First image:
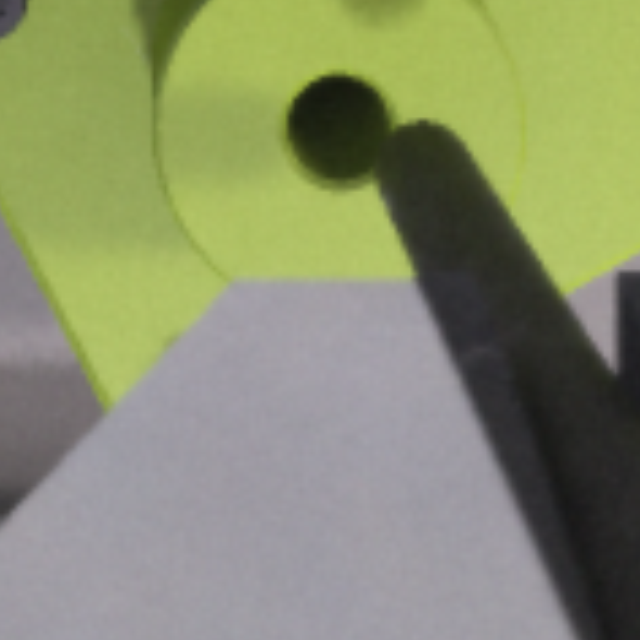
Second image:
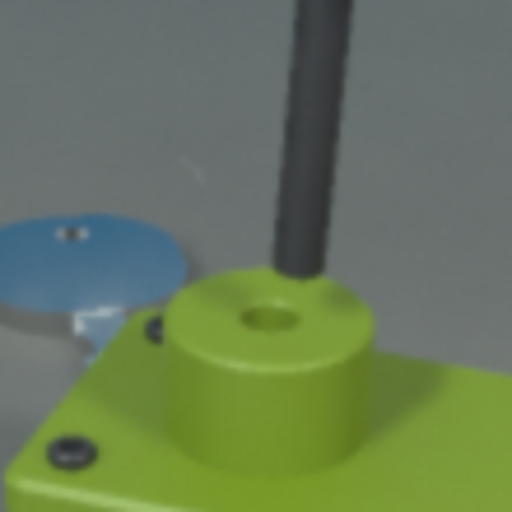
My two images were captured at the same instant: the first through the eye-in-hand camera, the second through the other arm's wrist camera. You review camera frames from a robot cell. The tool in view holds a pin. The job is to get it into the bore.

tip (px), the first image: [423, 171]
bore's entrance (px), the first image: [339, 129]
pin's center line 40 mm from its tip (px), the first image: [597, 491]
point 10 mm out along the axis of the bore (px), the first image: [356, 193]
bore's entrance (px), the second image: [270, 315]
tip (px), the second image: [297, 269]
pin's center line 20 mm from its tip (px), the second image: [318, 62]
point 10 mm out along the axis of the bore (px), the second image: [272, 219]
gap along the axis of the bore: 6.3 mm
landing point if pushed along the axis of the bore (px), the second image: [296, 330]
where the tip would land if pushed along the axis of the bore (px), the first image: [408, 131]
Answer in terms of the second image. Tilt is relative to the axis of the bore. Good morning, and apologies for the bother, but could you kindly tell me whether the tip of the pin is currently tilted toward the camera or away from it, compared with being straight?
Toward
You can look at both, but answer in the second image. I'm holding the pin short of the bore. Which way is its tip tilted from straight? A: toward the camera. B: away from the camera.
A
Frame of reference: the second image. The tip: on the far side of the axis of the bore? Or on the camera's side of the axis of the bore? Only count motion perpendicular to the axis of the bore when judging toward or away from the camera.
camera's side
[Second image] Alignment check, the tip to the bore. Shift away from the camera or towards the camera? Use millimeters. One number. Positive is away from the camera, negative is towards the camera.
+2.7
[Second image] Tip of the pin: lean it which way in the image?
Right
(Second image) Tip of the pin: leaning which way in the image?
Left
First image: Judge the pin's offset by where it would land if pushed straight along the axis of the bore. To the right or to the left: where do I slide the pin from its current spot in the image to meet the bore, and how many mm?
To the left, 3.5 mm
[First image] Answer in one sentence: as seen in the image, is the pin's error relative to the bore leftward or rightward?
Its error is rightward.
